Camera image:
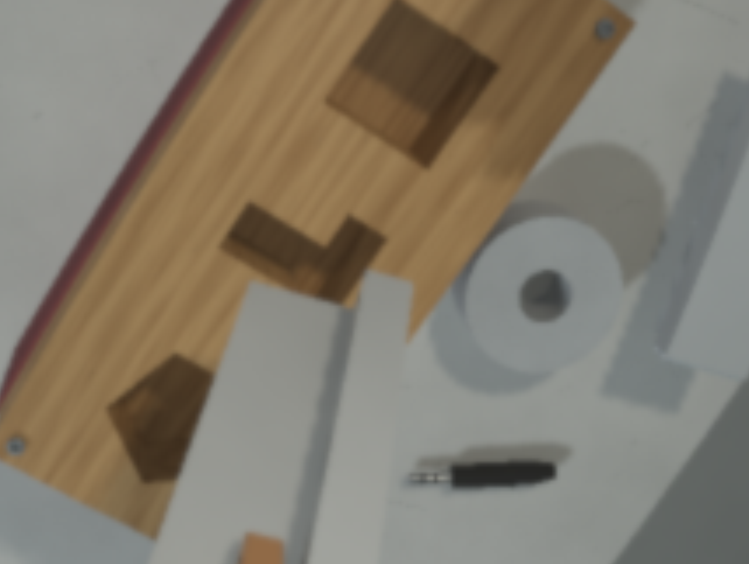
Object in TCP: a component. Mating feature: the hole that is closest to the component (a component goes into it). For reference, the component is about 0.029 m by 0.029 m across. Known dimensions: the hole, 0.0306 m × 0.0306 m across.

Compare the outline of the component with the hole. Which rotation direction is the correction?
Clockwise

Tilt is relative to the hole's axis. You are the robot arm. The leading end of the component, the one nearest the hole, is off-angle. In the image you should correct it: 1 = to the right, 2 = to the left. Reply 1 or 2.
2

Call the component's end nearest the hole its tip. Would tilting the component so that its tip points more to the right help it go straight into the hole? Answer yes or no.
no

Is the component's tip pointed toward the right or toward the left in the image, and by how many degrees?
Toward the right, 16°

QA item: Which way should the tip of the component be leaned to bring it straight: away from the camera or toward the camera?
The tip should be leaned 7° away from the camera.

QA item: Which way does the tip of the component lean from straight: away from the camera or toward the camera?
The tip leans 7° toward the camera.

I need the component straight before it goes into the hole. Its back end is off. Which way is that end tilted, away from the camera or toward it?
Away from the camera.

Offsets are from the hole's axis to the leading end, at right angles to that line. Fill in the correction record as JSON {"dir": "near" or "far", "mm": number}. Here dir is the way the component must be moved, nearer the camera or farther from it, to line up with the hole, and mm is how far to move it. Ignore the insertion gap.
{"dir": "near", "mm": 2}

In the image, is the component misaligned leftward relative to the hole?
No
